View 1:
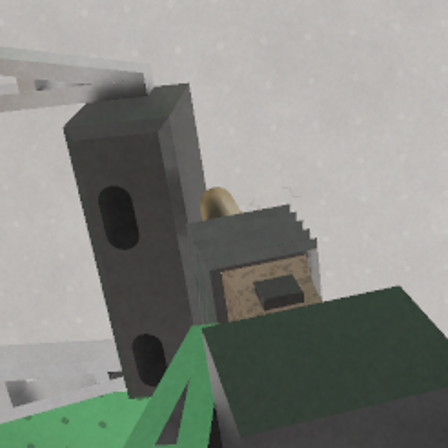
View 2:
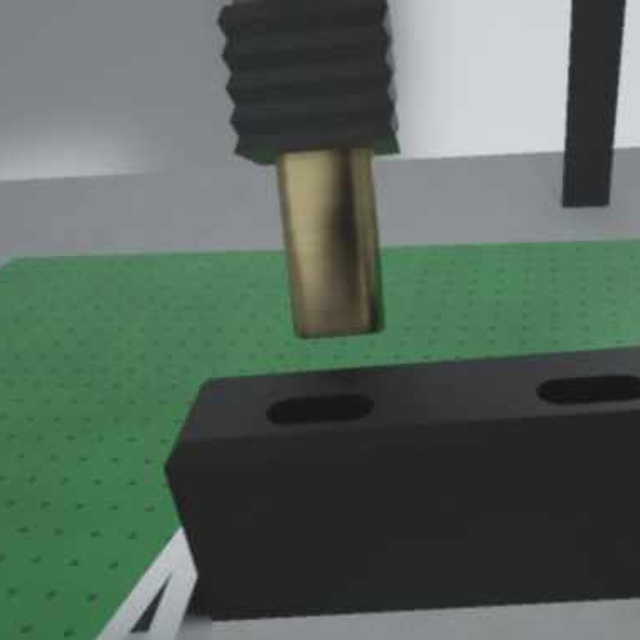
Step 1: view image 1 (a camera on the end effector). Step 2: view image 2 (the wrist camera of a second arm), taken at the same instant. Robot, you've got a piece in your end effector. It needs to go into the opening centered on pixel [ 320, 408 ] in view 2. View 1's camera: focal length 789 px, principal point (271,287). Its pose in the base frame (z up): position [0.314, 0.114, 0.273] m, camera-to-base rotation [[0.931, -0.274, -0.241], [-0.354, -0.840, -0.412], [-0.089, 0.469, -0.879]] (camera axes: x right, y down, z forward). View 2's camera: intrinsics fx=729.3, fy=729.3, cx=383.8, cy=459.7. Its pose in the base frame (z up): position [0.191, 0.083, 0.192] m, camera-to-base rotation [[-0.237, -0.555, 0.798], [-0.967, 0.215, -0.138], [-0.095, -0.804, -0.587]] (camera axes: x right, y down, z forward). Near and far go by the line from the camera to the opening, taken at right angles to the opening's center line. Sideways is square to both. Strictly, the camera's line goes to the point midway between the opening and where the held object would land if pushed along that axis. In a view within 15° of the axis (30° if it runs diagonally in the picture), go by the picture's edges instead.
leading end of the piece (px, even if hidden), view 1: (218,218)
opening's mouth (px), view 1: (118,218)
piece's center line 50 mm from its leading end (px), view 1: (300,372)
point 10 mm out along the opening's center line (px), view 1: (105,242)
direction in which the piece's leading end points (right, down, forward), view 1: [-0.25, -0.43, 0.87]
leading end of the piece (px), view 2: (340,334)
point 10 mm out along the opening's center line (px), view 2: (306,324)
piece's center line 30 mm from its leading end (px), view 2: (316,75)
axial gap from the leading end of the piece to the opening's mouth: 1.0 mm
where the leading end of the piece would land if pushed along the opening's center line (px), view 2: (341,341)
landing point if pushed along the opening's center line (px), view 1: (219,216)

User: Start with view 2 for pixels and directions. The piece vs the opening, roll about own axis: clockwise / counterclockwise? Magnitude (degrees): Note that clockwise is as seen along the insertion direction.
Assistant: clockwise, 1°

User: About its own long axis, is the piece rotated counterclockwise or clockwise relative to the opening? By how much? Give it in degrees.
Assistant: clockwise, 1°

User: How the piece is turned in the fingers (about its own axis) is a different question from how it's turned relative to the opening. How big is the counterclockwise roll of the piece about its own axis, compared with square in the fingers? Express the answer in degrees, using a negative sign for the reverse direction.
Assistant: 0

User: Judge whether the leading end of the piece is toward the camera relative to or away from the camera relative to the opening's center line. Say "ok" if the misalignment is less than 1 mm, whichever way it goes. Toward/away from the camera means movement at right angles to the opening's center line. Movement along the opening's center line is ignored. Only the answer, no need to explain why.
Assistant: away

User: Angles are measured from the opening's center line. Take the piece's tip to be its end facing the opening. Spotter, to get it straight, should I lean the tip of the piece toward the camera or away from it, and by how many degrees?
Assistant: Away from the camera, 17°

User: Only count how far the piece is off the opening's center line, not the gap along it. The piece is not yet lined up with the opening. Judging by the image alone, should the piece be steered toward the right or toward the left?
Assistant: Toward the left

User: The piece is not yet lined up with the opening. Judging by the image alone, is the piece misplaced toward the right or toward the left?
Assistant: Toward the right

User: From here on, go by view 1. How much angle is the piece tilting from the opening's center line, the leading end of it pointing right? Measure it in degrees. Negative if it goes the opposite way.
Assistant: -15

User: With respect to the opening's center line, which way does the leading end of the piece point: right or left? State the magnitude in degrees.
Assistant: left, 15°
